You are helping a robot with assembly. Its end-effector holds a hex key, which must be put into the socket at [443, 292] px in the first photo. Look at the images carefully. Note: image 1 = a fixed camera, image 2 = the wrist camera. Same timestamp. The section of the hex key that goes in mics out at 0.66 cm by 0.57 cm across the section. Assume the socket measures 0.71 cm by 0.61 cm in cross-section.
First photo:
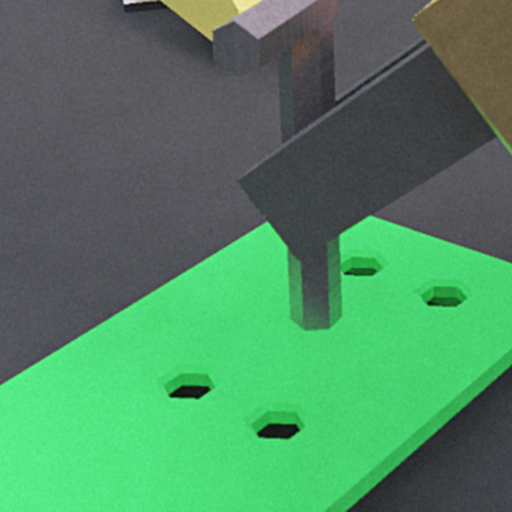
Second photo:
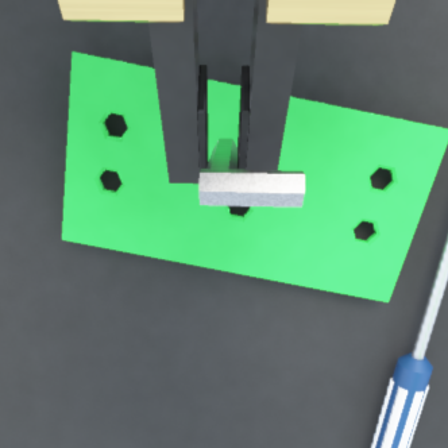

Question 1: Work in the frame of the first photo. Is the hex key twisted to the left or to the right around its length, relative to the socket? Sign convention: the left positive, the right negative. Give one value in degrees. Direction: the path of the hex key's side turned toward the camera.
-10
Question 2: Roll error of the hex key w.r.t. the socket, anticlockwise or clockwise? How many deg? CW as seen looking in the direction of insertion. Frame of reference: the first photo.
Anticlockwise, 10°
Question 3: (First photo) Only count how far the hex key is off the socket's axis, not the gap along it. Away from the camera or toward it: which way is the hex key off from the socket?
toward
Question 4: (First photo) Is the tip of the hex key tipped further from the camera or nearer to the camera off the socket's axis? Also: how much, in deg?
0°
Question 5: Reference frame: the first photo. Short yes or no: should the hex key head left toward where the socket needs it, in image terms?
No
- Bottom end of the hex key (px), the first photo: [316, 320]
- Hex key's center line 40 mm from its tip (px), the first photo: [304, 23]
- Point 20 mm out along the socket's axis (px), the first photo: [443, 168]
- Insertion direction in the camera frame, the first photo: [0.00, 0.91, 0.41]
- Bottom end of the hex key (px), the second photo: [225, 150]
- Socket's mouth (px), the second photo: [114, 126]
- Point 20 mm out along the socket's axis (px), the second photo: [96, 136]
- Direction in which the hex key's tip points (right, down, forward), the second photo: [0.05, -0.45, 0.89]
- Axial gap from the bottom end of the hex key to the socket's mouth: 11.8 mm
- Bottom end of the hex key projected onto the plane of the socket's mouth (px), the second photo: [227, 143]
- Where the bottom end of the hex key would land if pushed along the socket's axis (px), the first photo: [319, 398]
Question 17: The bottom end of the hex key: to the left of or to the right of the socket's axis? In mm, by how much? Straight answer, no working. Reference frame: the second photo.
Right, 30.2 mm
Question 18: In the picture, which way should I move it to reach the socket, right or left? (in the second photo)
left
